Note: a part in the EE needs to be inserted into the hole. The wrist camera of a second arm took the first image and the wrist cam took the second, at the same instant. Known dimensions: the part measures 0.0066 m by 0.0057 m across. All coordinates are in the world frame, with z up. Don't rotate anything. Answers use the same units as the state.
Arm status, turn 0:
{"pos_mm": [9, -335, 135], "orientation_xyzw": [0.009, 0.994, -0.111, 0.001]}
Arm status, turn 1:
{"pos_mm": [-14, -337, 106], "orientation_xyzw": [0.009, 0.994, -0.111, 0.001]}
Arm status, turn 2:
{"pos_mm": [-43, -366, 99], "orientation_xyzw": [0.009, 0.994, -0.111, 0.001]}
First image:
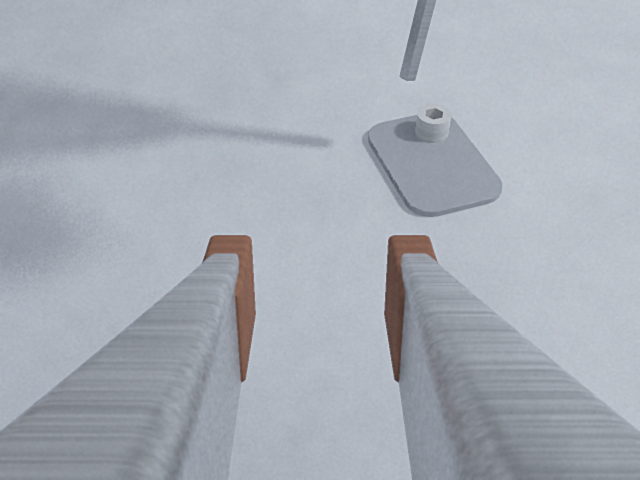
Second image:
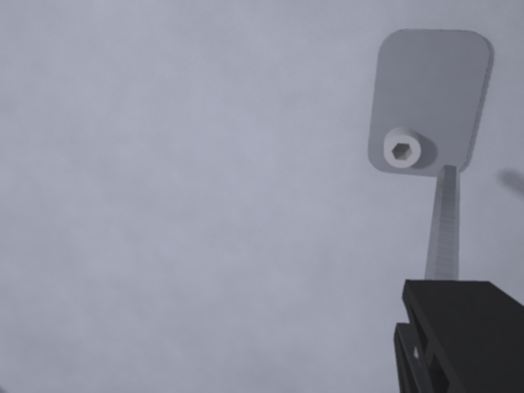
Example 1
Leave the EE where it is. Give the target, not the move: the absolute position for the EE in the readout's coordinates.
[-43, -366, 99]

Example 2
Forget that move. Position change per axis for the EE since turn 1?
[-29, -29, -7]

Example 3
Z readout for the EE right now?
99 mm
